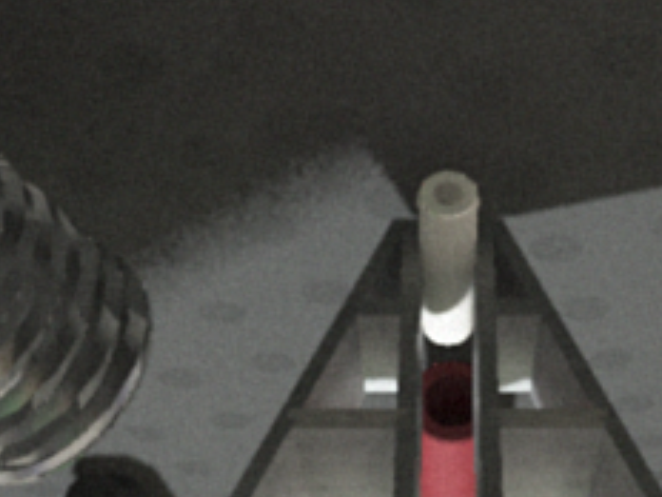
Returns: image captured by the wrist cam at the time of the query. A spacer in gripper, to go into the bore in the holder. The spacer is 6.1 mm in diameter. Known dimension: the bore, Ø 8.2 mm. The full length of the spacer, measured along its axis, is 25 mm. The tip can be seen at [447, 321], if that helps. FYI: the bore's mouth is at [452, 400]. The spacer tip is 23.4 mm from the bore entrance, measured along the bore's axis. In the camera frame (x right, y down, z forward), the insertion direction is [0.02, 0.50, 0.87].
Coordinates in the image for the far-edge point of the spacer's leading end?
[446, 300]

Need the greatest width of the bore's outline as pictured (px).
59 px

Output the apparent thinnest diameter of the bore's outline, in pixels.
53 px

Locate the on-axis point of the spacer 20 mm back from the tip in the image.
[447, 221]

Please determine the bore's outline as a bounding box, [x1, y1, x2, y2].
[423, 374, 482, 427]

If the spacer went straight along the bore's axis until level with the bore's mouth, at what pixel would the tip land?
[452, 406]

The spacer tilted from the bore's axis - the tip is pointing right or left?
left

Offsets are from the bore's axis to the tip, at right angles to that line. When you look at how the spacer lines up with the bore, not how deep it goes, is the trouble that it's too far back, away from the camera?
No

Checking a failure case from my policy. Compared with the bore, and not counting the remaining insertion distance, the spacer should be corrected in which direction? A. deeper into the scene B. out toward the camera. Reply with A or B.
A

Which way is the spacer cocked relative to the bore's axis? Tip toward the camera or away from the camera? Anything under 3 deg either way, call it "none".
none

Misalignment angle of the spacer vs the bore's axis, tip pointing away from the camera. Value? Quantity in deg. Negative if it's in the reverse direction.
-2
